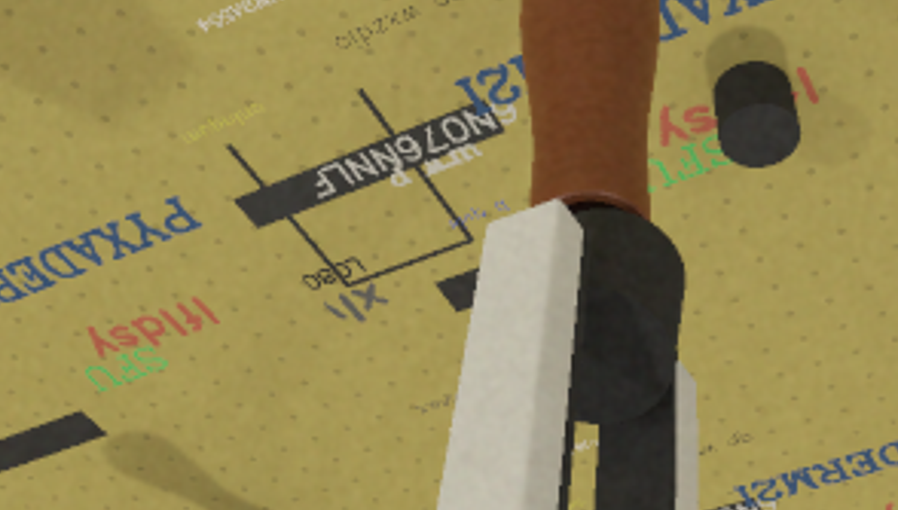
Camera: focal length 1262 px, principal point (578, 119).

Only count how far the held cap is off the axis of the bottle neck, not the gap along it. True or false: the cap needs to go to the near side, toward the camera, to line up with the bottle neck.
True
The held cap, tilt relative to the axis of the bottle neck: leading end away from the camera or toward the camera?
Away
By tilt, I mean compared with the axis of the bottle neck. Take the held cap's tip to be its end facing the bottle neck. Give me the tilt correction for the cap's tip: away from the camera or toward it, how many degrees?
Toward the camera, 12°
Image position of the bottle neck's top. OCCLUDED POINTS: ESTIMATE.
(590, 238)
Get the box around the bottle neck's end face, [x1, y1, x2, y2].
[528, 192, 651, 282]
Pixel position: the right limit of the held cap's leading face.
(685, 279)
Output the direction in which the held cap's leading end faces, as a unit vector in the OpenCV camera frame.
[0.15, -0.43, 0.89]
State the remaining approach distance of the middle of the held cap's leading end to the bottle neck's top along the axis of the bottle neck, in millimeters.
4 mm
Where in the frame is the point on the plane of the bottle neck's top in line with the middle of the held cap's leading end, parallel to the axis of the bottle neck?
(609, 248)
